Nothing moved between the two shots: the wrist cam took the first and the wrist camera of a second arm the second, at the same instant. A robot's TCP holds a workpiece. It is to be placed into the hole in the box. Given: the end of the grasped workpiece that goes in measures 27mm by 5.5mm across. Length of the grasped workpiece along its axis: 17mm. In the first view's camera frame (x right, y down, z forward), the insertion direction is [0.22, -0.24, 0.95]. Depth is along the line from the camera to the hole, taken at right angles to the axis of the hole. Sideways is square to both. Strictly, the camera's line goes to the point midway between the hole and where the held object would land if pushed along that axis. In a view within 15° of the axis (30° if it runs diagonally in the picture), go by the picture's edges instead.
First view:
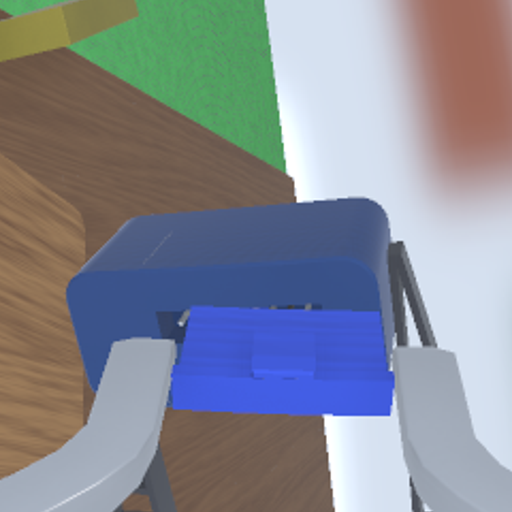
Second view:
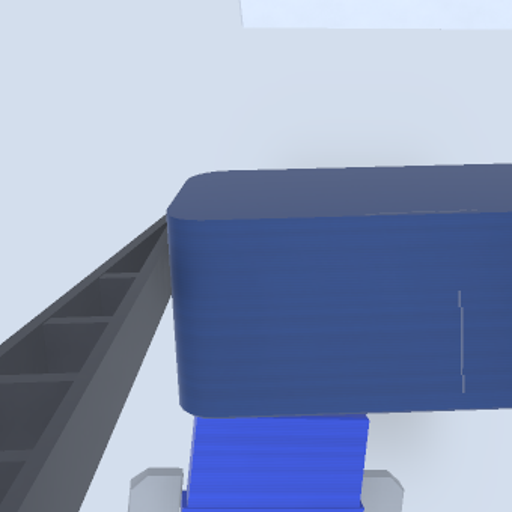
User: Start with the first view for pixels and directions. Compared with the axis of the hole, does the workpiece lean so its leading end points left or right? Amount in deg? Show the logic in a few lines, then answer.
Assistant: Leading end at (285, 323)
10 mm back along its center line: (283, 365)
If it were straight, that would be at (271, 358)
The difference has a component of 14.0 px right
At about 7.4 px/mm, that's 14.0 / 7.4 = 1.9 mm
Its rear end leans asin(1.9 / 10) = 11° that way, so its leading end points left
So: 11° left

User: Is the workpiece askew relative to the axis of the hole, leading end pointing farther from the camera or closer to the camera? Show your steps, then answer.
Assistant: Leading end at (285, 323)
10 mm back along its center line: (283, 365)
If it were straight, that would be at (271, 358)
The difference has a component of 3.5 px farther from the camera
At about 6.2 px/mm, that's 3.5 / 6.2 = 0.6 mm
Its rear end leans asin(0.6 / 10) = 3° that way, so its leading end points closer to the camera
So: Closer

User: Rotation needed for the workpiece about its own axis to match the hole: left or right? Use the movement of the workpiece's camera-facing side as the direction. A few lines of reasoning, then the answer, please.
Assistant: Across its leading end, its midline runs from (192, 320) to (377, 325)
Matched to the hole, that would run from (194, 334) to (377, 311)
So it's rolled about 11° right
So: Left

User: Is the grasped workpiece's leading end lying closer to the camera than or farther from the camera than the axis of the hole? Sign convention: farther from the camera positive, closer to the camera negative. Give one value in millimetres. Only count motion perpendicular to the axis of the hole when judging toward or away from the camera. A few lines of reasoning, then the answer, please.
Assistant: The first view: leading end at (285, 323), hole at (239, 325)
The second view: leading end at (283, 410), hole at (346, 362)
Let g be the gap along the axis, d the offset away from the first view's camera, and s the offset to the right in the first view
s ≈ 6.3 mm
In the first view it looks -3.1 mm out along the axis: 0.52 g + 0.85 d - 0.04 s = -3.1
In the second view it looks 7.0 mm out along the axis: 0.9 g + 0.38 d + 0.21 s = 7.0
Solving: g = 10.4 mm, d = -9.7 mm
So: -9.7

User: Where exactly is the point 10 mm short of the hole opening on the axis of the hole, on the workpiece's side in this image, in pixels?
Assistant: (224, 355)

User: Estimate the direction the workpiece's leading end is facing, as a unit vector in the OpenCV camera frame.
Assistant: [0.06, -0.35, 0.93]

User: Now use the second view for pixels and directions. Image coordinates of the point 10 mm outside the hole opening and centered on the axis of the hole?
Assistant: (348, 423)

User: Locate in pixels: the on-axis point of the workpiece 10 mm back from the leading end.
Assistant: (276, 471)

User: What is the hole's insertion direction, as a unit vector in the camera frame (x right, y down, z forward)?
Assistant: [-0.02, -0.98, -0.21]

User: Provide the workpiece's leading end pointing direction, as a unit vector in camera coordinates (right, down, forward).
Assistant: [0.11, -0.99, -0.07]

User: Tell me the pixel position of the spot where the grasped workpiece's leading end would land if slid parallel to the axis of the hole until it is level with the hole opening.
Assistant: (280, 349)

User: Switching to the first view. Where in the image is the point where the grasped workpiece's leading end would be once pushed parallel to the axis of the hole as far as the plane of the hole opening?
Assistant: (296, 293)

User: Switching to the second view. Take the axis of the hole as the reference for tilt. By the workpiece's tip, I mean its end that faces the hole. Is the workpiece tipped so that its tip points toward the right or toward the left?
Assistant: Its tip points toward the right.

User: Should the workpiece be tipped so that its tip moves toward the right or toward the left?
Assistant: Its tip should move toward the left.

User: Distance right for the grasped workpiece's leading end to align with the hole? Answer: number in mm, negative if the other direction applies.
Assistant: 10.0

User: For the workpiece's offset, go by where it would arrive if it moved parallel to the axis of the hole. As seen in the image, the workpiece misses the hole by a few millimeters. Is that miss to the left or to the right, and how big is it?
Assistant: To the left, 10.0 mm
